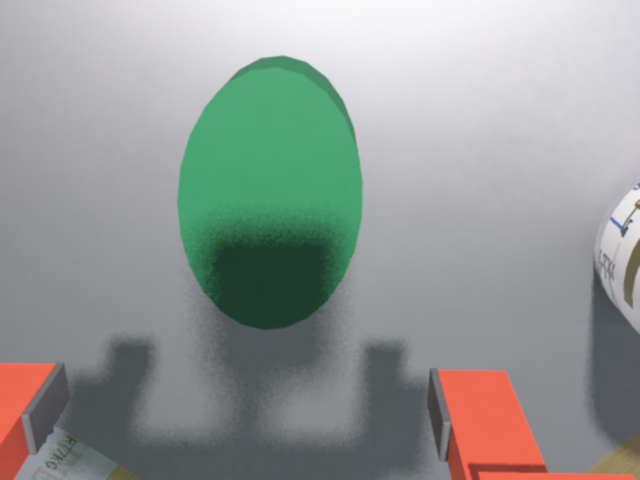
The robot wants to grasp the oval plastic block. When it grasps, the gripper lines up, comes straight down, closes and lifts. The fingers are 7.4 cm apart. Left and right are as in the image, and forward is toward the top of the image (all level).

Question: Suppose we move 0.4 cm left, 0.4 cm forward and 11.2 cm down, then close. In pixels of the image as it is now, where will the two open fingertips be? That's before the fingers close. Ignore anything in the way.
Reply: (171, 189) and (376, 191)

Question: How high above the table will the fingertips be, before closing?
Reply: 0.9 cm

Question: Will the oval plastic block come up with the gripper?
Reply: Yes.

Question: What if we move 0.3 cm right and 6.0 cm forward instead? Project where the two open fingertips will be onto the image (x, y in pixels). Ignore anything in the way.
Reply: (30, 82) and (469, 86)

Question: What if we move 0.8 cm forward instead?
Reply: (62, 347) and (430, 352)

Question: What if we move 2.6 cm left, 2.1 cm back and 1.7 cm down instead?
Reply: (2, 410) and (306, 414)
